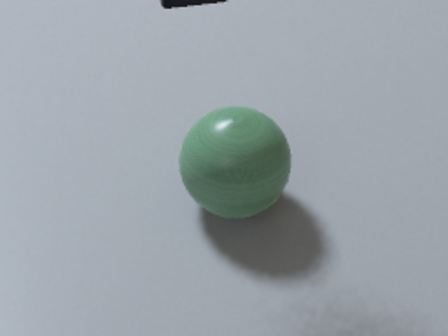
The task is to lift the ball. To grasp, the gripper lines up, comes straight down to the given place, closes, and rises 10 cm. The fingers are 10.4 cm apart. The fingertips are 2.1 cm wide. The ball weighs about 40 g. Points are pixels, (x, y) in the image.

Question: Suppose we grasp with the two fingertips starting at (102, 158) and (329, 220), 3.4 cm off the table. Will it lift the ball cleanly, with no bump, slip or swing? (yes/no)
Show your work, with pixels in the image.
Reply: Way in: clear.
The fingers overlap it by 0.8 cm from their tips.
They meet a corner or a slope.
That's too steep for friction to hold.
Answer: no
